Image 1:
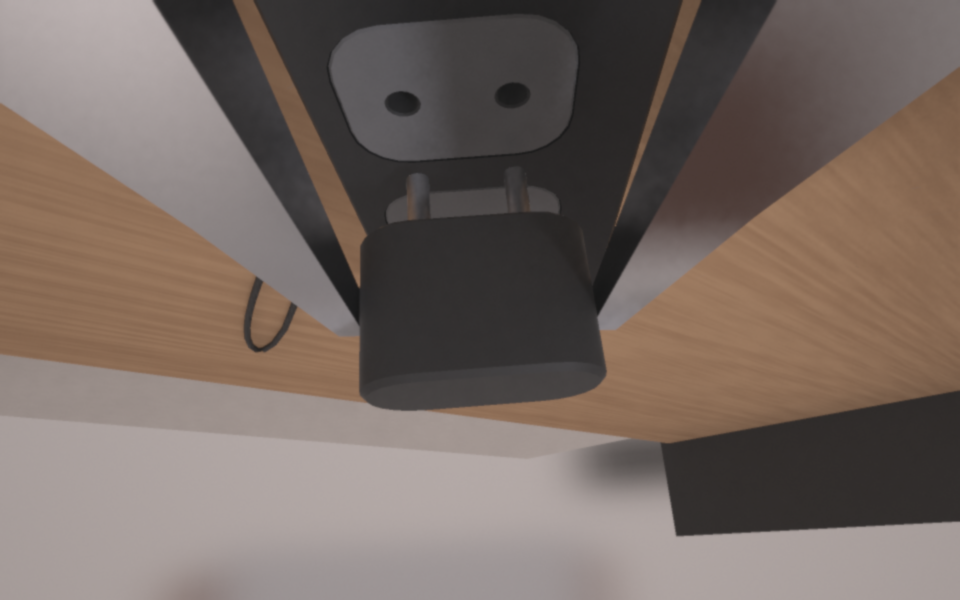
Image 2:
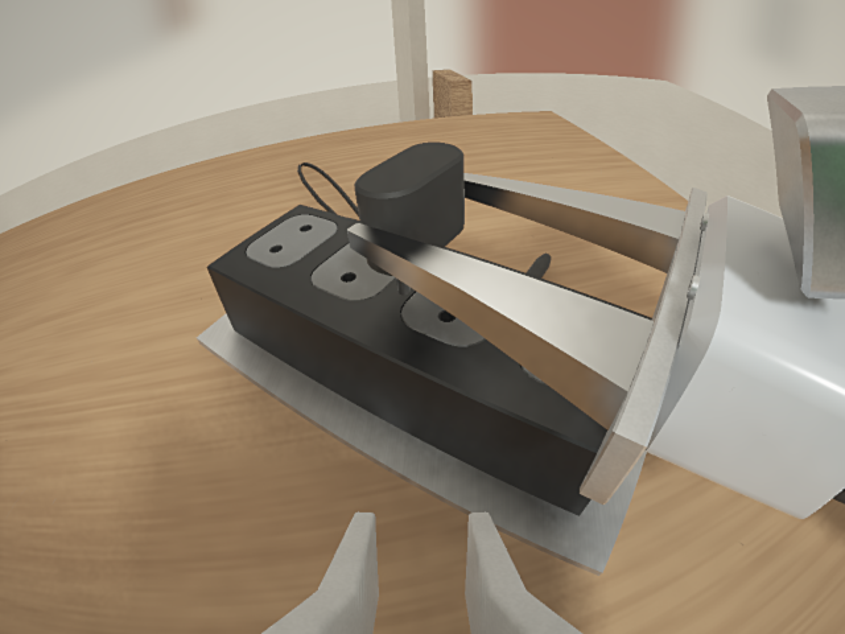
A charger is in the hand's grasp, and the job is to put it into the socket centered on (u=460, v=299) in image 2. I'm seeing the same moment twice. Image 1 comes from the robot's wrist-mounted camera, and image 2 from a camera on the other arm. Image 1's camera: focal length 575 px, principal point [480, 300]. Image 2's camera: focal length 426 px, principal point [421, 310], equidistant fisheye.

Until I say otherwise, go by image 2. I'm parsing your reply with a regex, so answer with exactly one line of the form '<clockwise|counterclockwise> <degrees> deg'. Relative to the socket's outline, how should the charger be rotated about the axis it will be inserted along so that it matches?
counterclockwise 3 deg

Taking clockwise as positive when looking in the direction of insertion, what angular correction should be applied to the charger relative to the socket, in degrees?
-3°

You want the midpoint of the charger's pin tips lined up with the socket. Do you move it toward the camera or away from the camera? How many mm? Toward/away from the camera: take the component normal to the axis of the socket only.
toward, 9 mm

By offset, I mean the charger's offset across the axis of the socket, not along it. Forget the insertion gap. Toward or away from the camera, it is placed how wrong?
Too far away from the camera

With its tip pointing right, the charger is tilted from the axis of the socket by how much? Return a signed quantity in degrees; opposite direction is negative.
1

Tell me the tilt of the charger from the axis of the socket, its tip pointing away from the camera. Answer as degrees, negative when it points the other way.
2

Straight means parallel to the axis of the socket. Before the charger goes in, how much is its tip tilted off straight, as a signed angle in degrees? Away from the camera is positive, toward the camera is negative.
+2°

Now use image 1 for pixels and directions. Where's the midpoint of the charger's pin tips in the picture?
[466, 174]

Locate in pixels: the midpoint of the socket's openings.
[457, 100]

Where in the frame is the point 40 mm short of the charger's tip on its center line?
[482, 370]

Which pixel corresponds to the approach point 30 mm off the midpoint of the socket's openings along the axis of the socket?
[462, 253]

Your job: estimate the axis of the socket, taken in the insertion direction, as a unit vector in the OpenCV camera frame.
[-0.04, -0.92, 0.40]

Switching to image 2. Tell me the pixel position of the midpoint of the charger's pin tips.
[420, 277]

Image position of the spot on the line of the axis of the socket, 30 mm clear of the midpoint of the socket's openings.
[461, 225]

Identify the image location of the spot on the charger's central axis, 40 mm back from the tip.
[412, 175]

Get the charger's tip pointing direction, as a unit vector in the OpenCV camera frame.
[0.06, 0.72, 0.69]

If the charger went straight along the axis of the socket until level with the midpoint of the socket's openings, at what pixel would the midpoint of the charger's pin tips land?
[421, 285]

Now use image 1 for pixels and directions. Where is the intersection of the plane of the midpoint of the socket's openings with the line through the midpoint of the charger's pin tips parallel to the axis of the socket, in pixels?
[465, 159]

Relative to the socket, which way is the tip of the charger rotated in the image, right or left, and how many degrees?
Left, 2 degrees

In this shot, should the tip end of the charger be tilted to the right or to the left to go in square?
It should be tilted to the right.

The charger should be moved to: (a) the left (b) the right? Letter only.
a
